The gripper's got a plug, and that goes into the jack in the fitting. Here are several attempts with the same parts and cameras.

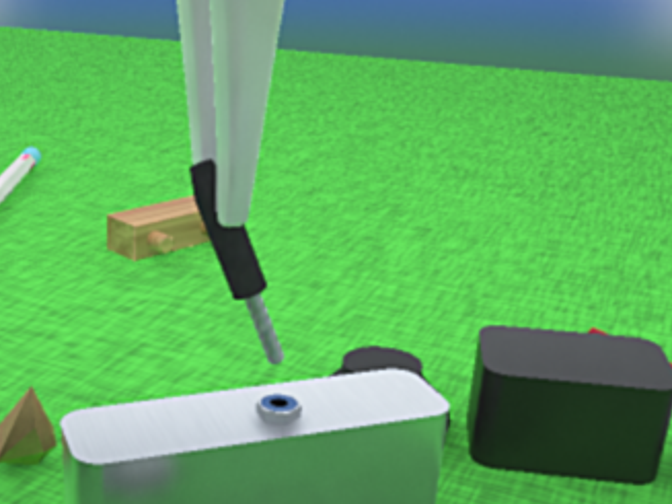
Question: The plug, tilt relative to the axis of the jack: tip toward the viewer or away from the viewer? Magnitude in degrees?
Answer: 0.2 degrees toward
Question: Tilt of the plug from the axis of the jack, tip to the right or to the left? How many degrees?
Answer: 22.1 degrees right
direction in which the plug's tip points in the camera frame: [0.37, 0.86, 0.36]

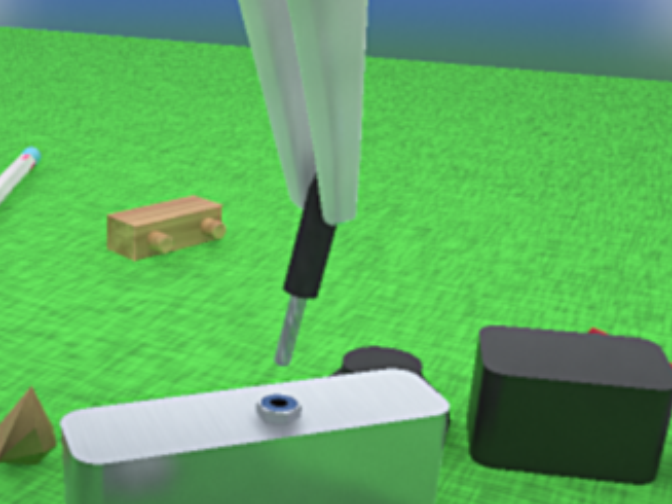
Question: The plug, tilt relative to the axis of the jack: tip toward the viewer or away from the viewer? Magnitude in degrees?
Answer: 3.1 degrees toward
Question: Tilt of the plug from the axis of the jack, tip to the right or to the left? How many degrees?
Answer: 10.9 degrees left
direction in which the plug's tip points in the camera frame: [-0.20, 0.90, 0.39]

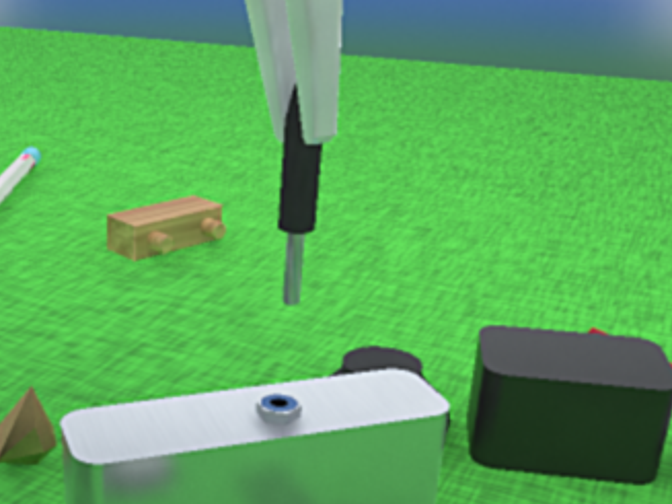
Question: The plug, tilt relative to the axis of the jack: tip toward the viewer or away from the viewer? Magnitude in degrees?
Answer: 2.3 degrees away
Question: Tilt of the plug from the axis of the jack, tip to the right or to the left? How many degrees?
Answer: 0.9 degrees left
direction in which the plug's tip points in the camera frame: [-0.02, 0.88, 0.47]

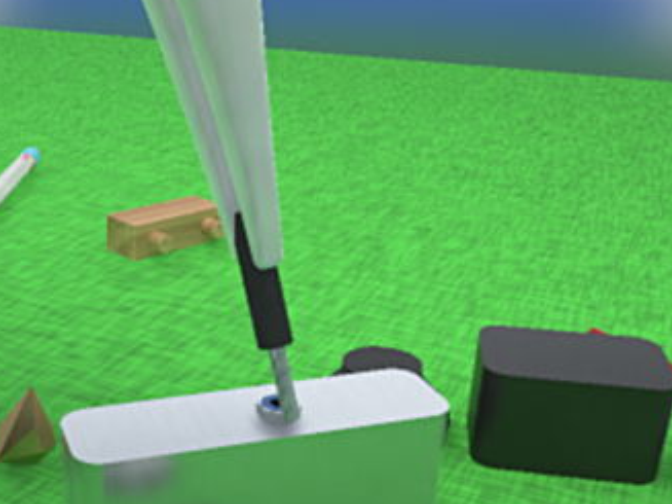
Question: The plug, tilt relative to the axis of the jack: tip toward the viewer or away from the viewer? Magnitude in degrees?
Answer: 9.5 degrees toward
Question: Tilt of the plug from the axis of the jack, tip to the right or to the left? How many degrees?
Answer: 15.0 degrees right
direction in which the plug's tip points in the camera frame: [0.23, 0.94, 0.24]

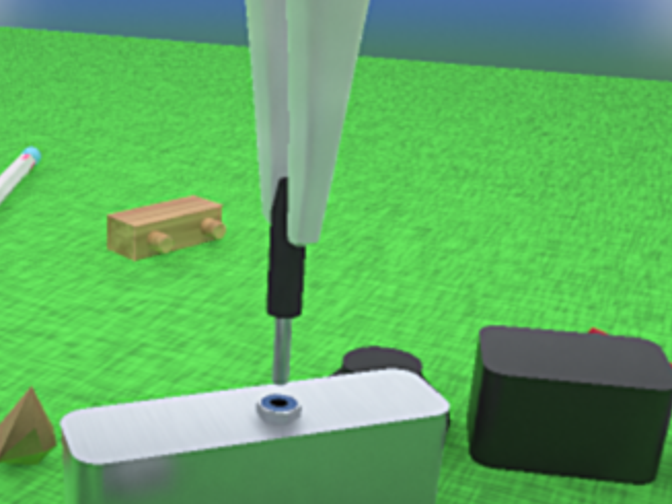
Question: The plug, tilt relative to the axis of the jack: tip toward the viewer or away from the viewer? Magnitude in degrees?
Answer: 0.0 degrees
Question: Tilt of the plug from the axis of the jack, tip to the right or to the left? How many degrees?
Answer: 0.0 degrees
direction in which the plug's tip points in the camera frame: [-0.01, 0.90, 0.43]

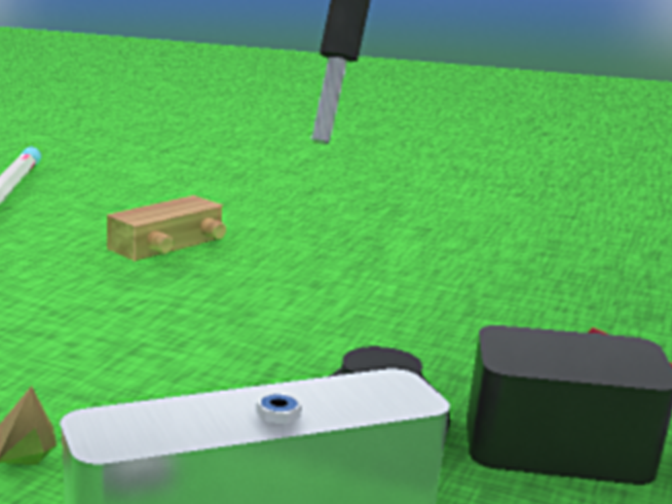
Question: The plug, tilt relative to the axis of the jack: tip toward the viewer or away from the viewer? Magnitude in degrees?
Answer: 19.3 degrees toward
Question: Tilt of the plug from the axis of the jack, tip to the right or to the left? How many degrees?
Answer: 8.7 degrees left
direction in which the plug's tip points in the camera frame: [-0.20, 0.97, 0.13]

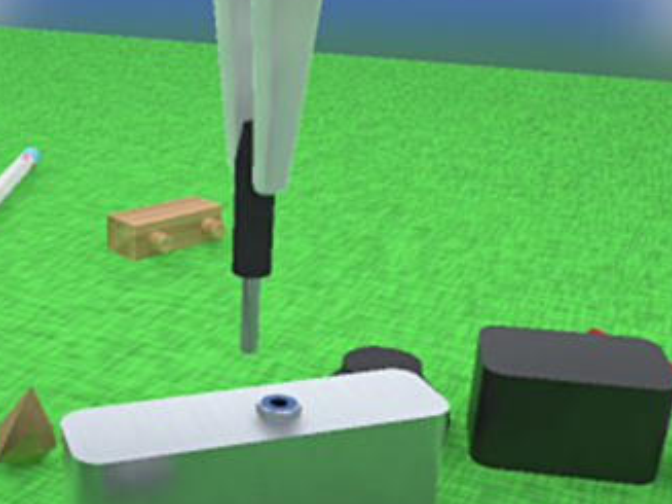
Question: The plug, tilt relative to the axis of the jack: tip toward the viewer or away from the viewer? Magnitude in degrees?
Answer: 0.0 degrees
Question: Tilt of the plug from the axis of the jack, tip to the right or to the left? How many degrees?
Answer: 0.0 degrees
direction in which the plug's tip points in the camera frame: [-0.01, 0.90, 0.43]

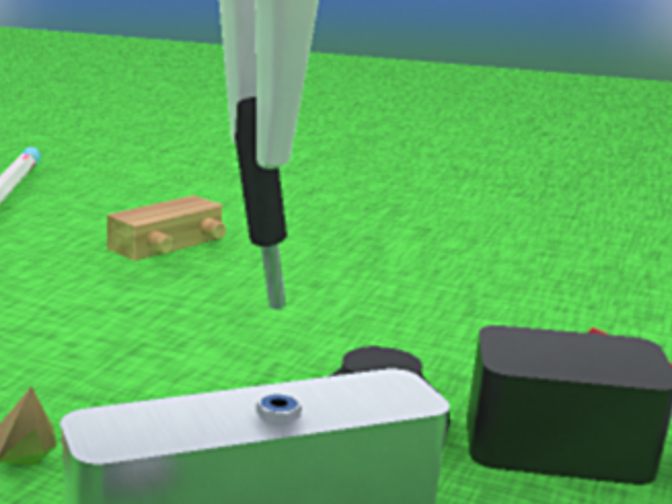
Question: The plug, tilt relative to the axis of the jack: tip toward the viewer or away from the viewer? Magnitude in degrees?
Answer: 11.8 degrees away
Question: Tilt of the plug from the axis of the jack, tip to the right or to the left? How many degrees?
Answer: 8.7 degrees right
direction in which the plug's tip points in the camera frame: [0.17, 0.80, 0.58]
